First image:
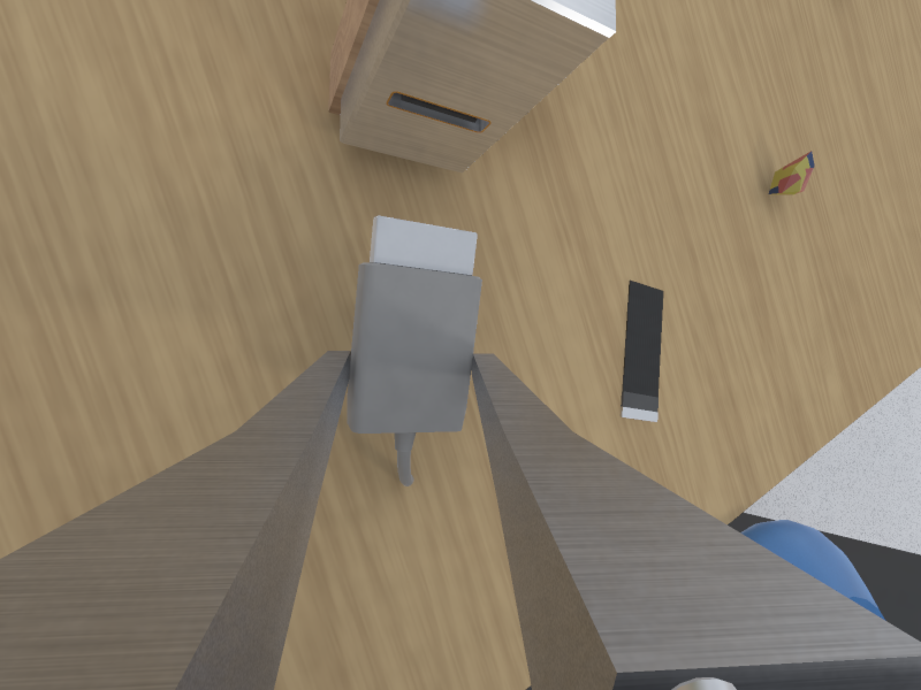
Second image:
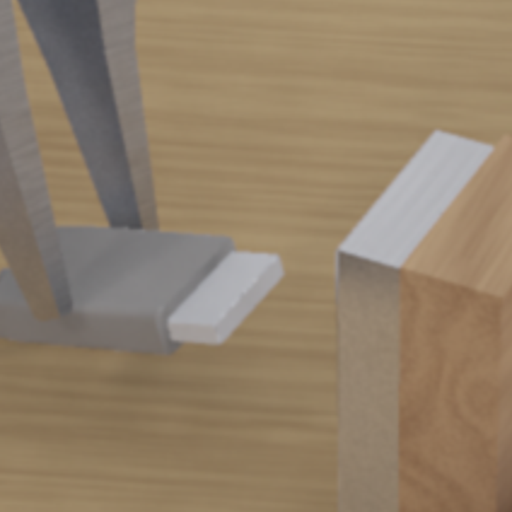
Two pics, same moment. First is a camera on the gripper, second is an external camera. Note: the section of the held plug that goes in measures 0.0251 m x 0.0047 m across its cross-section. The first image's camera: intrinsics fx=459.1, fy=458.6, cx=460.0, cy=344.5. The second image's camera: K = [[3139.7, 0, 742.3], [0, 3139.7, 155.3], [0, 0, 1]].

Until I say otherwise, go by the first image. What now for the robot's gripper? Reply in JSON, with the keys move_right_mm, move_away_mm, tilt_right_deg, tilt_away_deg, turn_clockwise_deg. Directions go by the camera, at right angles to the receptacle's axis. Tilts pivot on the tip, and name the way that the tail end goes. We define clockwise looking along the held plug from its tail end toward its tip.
{"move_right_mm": 2.7, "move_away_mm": 1.5, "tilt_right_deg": 5, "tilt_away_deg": -13, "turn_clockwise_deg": 2}
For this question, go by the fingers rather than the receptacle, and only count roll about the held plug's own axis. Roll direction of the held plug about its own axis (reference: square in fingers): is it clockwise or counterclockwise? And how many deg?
Clockwise, 18 deg
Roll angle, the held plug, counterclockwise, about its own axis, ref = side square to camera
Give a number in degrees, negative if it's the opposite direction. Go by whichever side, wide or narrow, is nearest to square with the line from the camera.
-19
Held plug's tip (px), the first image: [427, 225]
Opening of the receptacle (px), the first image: [440, 113]
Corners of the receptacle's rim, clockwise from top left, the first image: [394, 91], [490, 122], [480, 132], [387, 104]
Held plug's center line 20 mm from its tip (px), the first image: [418, 308]
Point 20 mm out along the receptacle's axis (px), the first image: [439, 190]
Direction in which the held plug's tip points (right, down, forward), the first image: [0.12, -0.99, -0.12]
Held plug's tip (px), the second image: [250, 299]
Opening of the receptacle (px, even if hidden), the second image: [384, 353]
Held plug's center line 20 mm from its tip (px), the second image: [159, 291]
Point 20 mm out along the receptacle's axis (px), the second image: [287, 323]
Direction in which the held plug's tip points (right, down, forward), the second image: [0.92, 0.05, -0.39]
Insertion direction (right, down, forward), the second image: [0.93, 0.26, -0.25]
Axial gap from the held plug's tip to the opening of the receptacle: 29.4 mm
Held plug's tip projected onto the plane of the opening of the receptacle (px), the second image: [392, 342]
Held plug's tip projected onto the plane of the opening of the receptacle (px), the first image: [429, 109]
